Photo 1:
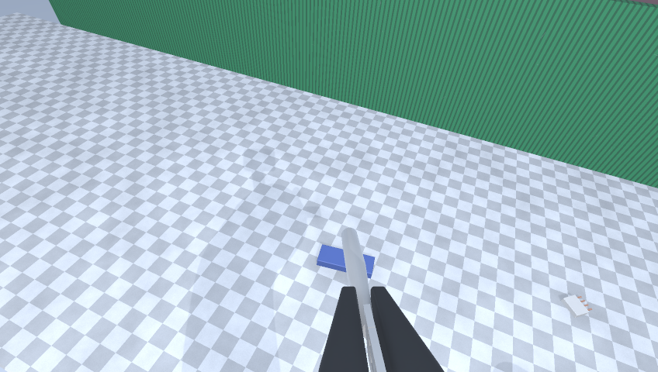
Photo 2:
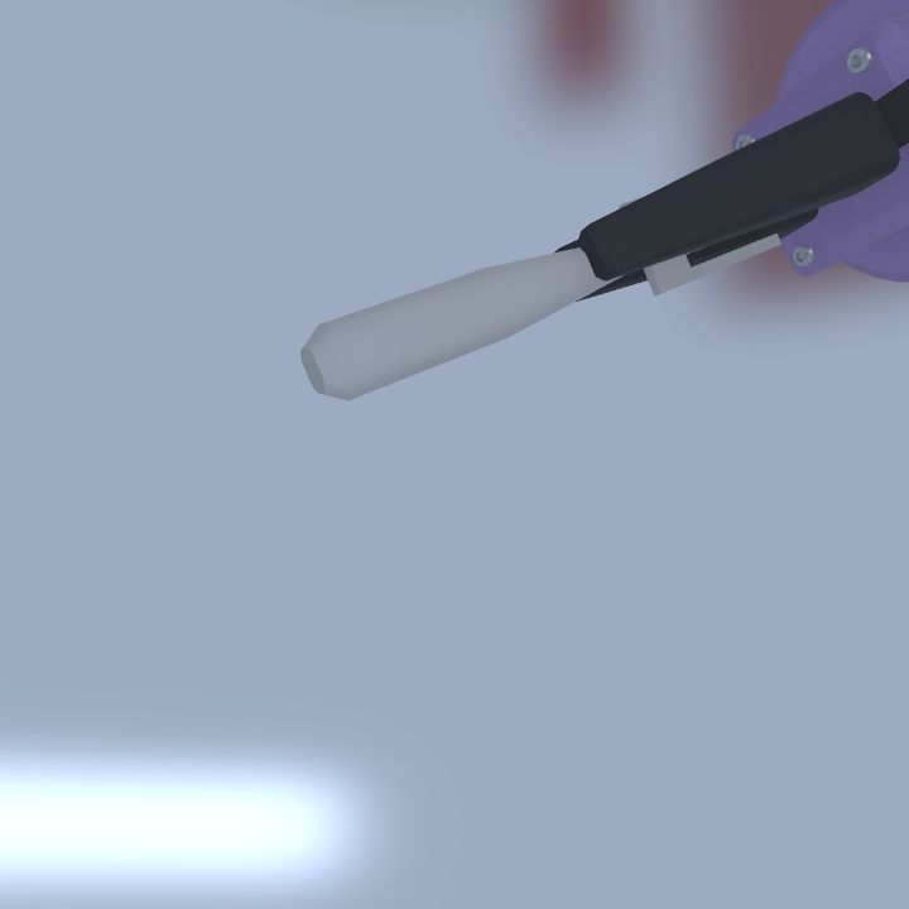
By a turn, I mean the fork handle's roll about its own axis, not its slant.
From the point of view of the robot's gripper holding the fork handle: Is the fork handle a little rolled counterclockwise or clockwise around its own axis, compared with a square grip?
Counterclockwise

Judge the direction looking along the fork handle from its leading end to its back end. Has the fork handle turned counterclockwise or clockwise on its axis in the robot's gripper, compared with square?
Clockwise

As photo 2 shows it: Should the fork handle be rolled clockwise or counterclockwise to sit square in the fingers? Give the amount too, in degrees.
Counterclockwise, 6°
